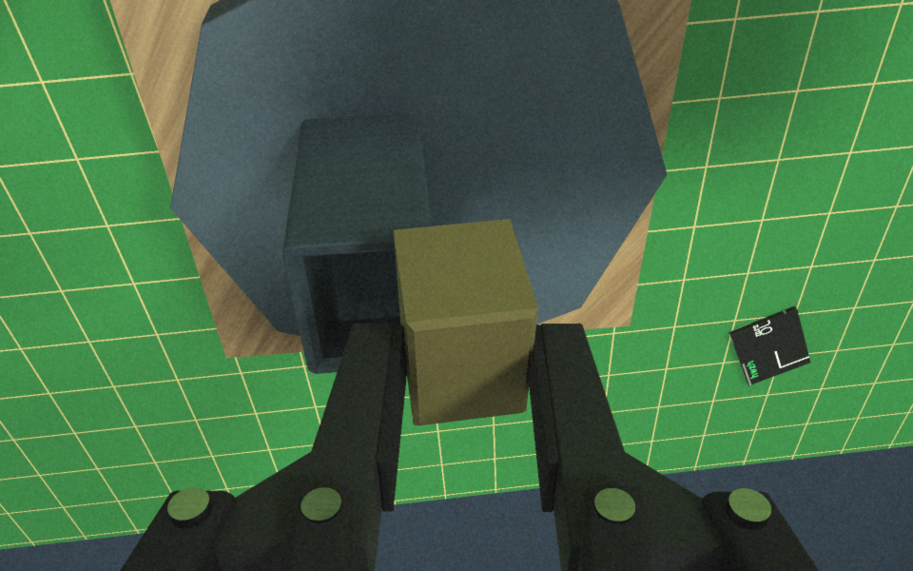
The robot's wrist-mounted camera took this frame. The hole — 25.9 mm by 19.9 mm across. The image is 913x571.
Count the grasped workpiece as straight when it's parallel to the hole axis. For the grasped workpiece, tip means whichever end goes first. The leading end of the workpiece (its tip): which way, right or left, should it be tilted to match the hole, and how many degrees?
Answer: Right, 3°

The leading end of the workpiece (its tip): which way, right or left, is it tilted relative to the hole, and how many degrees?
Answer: Left, 3°

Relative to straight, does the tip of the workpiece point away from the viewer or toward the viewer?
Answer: toward

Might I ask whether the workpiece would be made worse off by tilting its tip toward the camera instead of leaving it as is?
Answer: Yes

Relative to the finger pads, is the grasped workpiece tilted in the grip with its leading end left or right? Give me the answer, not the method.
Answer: Left

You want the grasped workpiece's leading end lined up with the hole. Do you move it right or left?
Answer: Left

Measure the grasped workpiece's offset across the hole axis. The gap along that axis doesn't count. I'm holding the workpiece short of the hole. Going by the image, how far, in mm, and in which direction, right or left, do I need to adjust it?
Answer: 15.7 mm, left

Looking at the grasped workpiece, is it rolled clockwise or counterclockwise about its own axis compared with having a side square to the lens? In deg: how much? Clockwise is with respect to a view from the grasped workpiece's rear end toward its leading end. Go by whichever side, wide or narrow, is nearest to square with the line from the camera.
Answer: Clockwise, 8°

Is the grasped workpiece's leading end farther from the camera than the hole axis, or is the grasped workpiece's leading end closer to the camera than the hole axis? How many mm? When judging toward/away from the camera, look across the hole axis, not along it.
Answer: Closer, 11.1 mm

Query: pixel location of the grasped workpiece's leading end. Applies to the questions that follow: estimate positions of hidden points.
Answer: (451, 276)

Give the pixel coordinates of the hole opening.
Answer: (366, 311)

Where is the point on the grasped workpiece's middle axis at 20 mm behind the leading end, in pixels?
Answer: (470, 364)

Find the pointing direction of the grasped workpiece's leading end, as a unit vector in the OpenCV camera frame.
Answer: [-0.15, -0.69, 0.70]

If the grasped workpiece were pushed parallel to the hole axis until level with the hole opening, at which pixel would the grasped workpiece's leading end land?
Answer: (449, 260)
